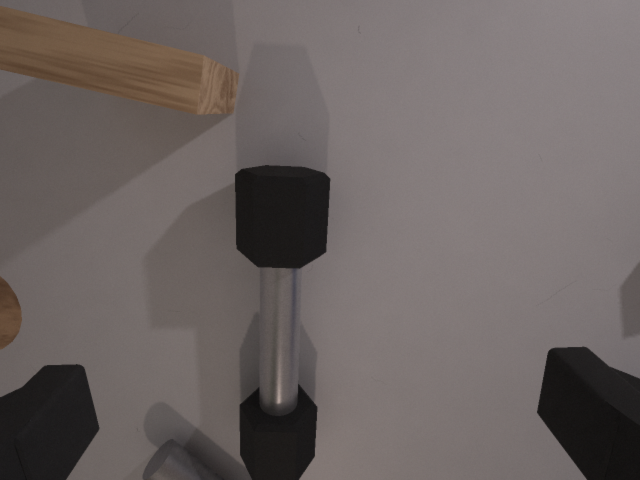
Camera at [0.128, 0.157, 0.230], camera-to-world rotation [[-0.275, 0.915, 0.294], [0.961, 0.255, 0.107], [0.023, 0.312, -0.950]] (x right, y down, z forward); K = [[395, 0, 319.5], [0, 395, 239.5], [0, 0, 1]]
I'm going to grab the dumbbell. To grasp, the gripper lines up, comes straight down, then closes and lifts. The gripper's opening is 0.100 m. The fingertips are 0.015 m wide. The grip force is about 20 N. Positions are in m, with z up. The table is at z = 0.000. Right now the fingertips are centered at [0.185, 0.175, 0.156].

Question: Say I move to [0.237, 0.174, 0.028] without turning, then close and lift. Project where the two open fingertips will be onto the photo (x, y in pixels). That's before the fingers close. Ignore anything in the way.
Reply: [198, 314] and [374, 309]

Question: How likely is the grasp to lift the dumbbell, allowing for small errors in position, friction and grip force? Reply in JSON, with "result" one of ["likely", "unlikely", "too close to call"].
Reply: {"result": "unlikely"}
